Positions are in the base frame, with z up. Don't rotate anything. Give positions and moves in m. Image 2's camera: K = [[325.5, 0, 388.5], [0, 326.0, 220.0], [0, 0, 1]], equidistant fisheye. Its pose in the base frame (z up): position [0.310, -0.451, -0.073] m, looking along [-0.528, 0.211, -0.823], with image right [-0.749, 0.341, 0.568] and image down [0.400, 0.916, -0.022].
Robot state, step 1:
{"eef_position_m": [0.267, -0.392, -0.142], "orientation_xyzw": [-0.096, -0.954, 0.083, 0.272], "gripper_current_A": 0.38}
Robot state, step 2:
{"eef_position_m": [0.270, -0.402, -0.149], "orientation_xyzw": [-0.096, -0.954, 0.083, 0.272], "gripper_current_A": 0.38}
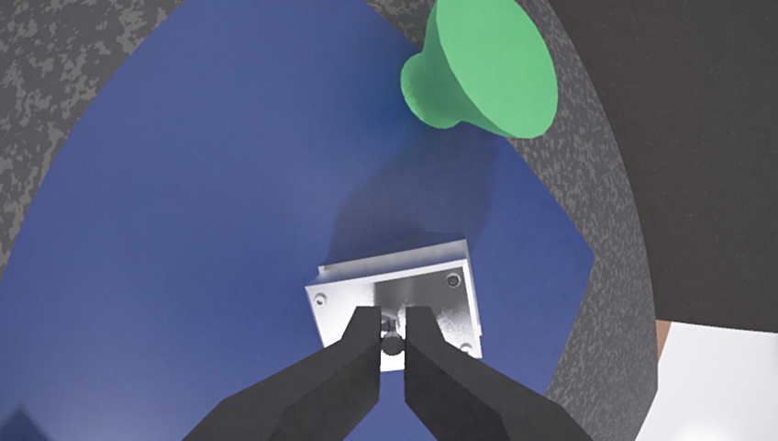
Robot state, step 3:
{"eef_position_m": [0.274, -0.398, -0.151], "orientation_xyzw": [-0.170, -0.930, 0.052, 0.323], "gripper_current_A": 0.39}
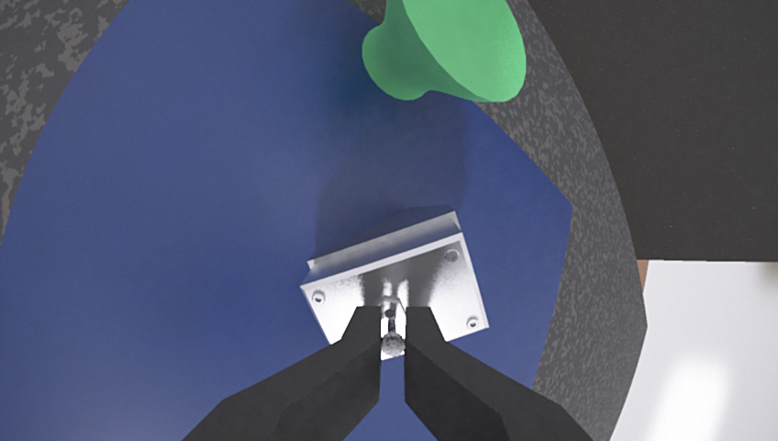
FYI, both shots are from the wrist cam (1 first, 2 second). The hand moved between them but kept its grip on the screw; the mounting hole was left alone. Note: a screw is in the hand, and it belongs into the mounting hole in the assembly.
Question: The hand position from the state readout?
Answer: [0.274, -0.398, -0.151]
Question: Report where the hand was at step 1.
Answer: [0.267, -0.392, -0.142]
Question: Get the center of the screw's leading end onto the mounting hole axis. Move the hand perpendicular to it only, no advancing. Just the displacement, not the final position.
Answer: [0.000, -0.003, 0.000]
